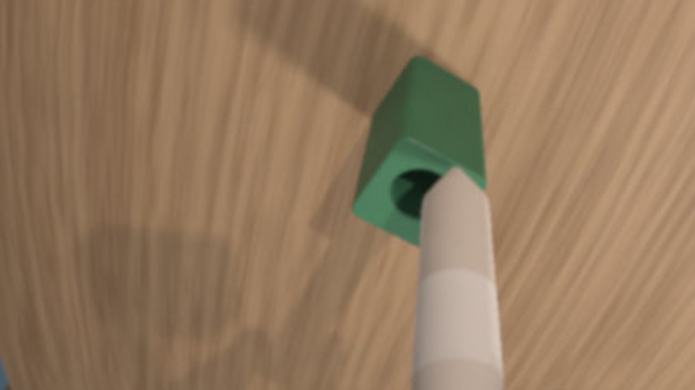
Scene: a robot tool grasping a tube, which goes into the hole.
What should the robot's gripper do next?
Move the tube 11.0 mm left and 11.6 mm farther from the camera. Then slide it straight in.
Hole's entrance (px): (420, 195)
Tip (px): (455, 173)
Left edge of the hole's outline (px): (389, 193)
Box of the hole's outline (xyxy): [389, 170, 451, 219]
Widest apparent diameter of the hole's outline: 62 px
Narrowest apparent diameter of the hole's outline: 49 px
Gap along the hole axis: 3.2 mm
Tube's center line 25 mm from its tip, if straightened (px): (455, 224)
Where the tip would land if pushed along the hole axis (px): (455, 167)
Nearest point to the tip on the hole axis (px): (419, 201)
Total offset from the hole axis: 15.9 mm
